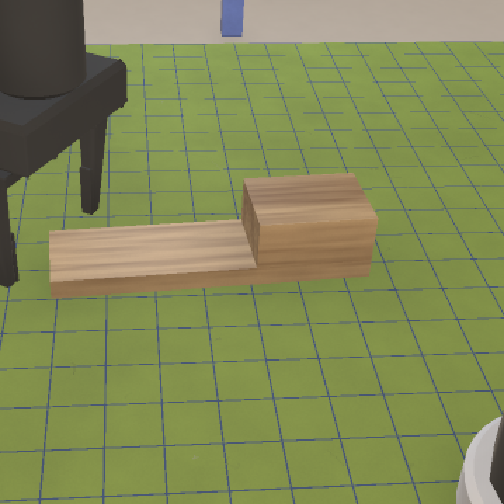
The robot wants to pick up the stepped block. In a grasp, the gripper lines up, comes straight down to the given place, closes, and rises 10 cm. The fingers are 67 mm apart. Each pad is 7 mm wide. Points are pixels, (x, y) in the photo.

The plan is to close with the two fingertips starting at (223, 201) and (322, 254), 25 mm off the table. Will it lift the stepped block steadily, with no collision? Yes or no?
No
